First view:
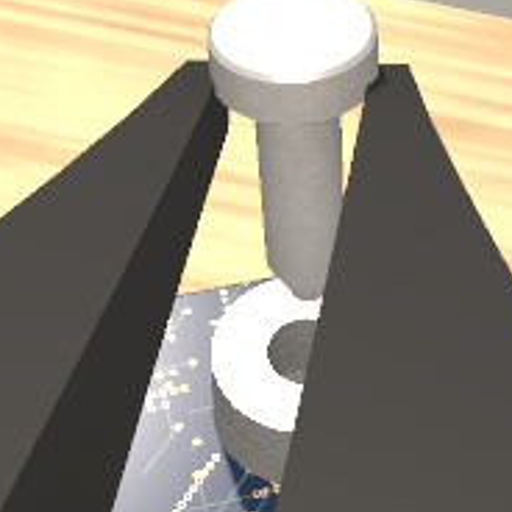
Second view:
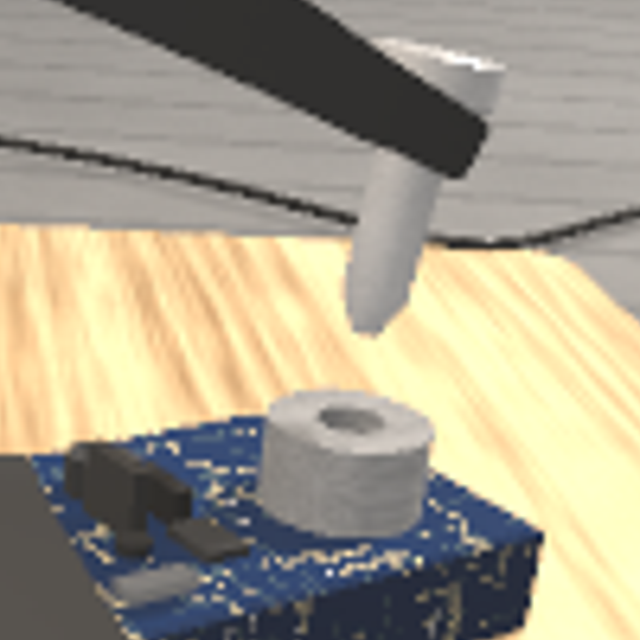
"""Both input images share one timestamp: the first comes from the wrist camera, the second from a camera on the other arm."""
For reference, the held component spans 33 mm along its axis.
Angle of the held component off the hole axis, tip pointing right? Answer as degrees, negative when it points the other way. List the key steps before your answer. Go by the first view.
Tip at (308,290)
30 mm back along its center line: (294,55)
If it were straight, that would be at (318,93)
The difference has a component of 26.5 px left
At about 11.07 px/mm, that's 26.5 / 11.07 = 2.4 mm
Its upper end leans asin(2.4 / 30) = 5° that way, so its tip points right
Answer: 5
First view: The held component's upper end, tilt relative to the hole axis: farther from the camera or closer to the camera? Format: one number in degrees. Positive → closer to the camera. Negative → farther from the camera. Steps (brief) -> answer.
Tip at (308,290)
30 mm back along its center line: (294,55)
If it were straight, that would be at (318,93)
The difference has a component of 40.4 px farther from the camera
At about 8.02 px/mm, that's 40.4 / 8.02 = 5.0 mm
Its upper end leans asin(5.0 / 30) = 10° that way, so its tip points closer to the camera
Answer: -10
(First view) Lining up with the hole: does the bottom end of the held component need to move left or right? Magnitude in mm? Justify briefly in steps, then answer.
Tip at (308,290), hole at (306,351)
Gap along the axis ≈ 11.1 mm
Pushed straight in, it lands at (305,351)
Its miss has a component of 0.1 px left
Scale that way ≈ 9.31 px/mm
Offset = 0.1 / 9.31 = 0.0 mm
Answer: 0.0 mm
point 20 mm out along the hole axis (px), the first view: (311,237)
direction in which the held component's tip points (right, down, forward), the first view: [-0.02, 0.78, 0.62]
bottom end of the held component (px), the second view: (363,333)
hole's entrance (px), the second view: (350,420)
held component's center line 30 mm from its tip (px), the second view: (432,79)
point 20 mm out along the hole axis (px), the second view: (374,261)
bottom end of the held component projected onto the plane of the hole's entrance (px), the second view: (350,419)
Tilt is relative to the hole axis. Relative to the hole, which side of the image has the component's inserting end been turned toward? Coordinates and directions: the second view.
Left
